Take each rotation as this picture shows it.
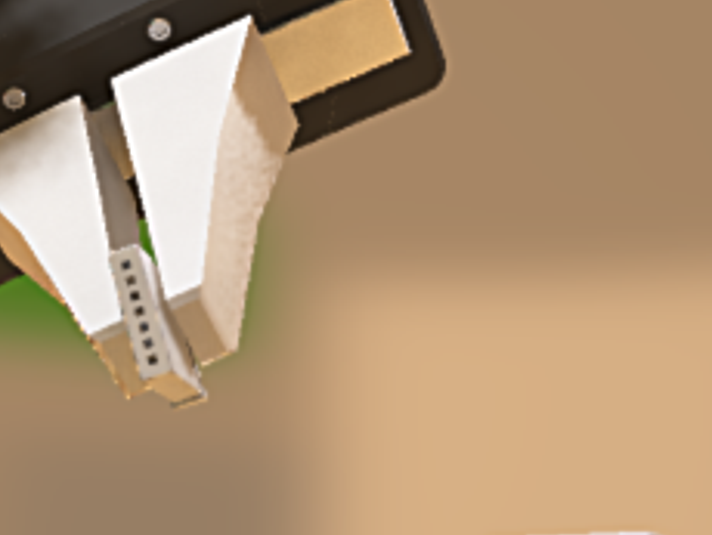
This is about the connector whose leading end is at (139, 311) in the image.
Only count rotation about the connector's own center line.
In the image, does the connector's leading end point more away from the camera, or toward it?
Toward

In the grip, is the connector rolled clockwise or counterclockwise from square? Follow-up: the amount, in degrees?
Clockwise, 5.4°

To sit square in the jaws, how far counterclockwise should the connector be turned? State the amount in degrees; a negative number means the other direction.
5.4
